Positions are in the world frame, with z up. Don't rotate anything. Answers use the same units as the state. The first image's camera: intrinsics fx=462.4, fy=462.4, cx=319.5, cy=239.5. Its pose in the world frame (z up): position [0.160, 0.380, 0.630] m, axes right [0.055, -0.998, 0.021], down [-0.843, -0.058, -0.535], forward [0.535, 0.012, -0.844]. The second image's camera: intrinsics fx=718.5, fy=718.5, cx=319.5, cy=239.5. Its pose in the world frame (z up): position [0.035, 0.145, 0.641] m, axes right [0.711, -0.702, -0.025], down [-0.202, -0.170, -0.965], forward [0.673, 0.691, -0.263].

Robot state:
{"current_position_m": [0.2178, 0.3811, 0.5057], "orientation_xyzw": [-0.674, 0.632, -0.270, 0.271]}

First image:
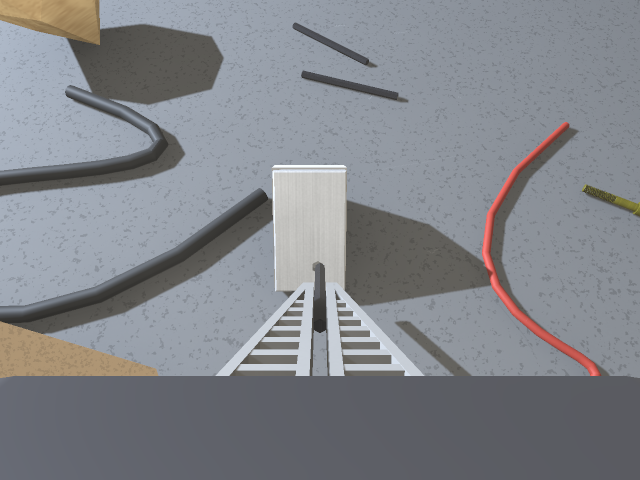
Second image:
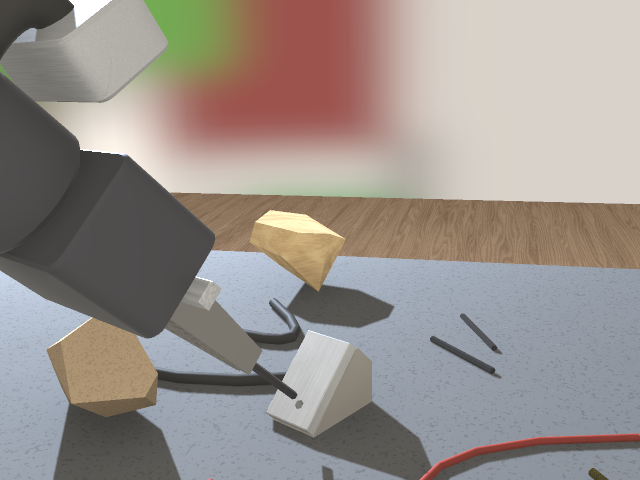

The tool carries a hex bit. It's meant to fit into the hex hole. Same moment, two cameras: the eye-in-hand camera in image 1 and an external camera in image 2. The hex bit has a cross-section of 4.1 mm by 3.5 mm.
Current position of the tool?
[0.2178, 0.3811, 0.5057]
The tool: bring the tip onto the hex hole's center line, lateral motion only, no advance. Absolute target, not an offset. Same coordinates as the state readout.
[0.2165, 0.3817, 0.5044]
